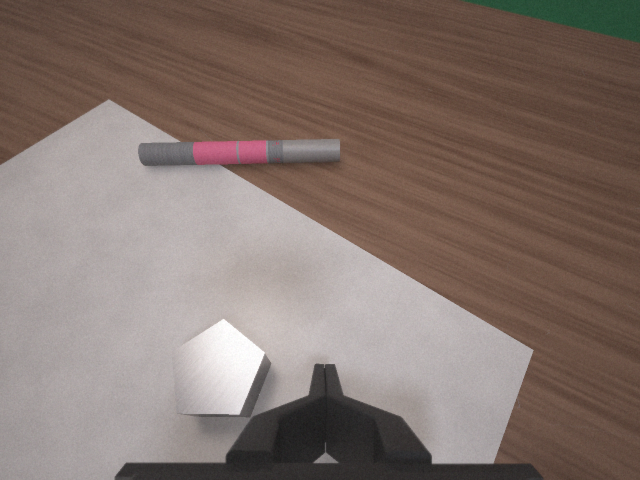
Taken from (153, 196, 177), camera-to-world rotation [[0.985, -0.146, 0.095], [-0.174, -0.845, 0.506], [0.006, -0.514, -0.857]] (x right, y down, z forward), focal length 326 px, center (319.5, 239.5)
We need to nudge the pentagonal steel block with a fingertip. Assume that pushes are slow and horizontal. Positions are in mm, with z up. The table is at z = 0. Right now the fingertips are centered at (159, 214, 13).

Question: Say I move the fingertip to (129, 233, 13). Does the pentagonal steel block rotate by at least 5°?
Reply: Yes

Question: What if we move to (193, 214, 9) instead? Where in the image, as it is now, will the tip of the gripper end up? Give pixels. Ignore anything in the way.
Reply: (394, 376)

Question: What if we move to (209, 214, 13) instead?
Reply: (428, 368)

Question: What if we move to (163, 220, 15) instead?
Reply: (331, 370)

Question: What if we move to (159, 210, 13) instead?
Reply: (326, 397)
